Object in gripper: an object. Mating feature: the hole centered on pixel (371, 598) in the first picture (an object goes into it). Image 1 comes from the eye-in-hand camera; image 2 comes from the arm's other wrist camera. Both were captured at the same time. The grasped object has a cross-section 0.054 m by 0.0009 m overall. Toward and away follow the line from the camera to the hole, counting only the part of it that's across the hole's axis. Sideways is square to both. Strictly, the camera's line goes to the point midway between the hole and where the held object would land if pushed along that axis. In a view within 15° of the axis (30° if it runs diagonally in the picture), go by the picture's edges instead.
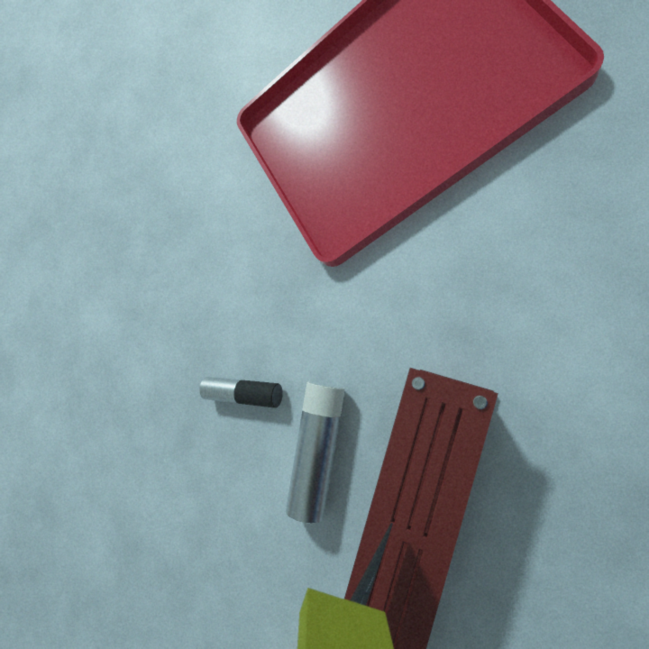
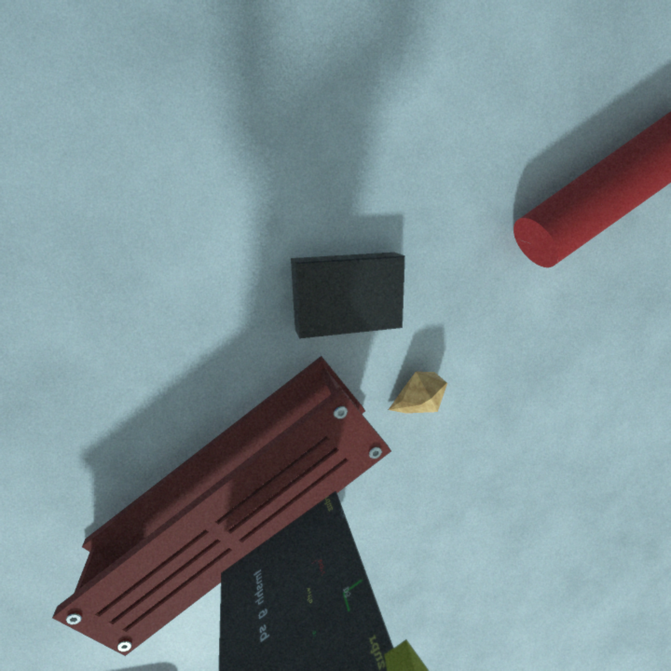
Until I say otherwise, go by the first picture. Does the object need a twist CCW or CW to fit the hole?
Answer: It needs a 2° twist CCW.
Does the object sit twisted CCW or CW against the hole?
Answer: It sits twisted 2° CW.
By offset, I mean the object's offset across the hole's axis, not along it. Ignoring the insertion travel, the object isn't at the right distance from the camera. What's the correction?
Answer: Move it farther from the camera.
